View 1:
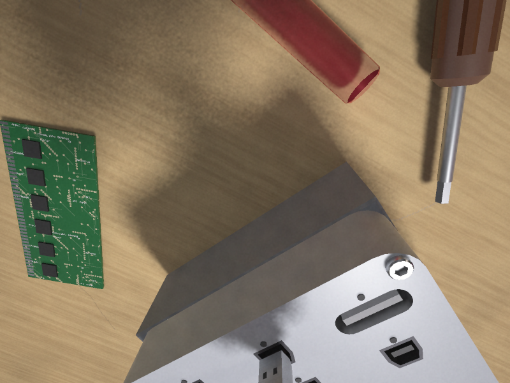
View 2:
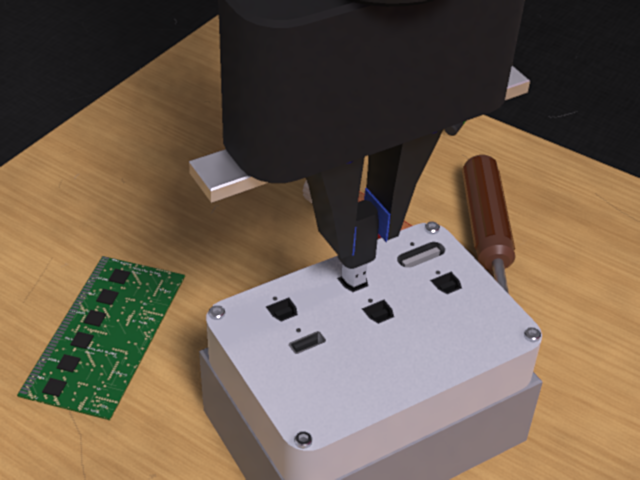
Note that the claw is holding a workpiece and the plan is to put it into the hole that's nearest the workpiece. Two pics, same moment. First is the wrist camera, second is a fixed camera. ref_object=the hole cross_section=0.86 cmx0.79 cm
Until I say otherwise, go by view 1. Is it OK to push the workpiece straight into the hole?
Yes. It's lined up and straight, so guide it straight in.
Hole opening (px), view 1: (276, 356)
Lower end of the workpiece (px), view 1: (277, 361)
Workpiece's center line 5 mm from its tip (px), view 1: (277, 378)
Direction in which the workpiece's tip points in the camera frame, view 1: [0.06, -0.38, 0.92]
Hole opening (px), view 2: (354, 281)
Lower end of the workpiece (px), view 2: (355, 278)
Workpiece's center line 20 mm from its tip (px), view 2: (357, 242)
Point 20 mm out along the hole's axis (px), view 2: (357, 245)
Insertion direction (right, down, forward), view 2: [-0.03, 0.72, 0.69]
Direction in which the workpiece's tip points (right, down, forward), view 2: [-0.03, 0.72, 0.69]
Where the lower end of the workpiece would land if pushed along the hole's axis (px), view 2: (354, 281)
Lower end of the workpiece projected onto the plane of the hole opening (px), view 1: (277, 357)
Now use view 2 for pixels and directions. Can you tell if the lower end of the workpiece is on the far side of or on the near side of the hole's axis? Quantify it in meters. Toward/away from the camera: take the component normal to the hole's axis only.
0.0000 m
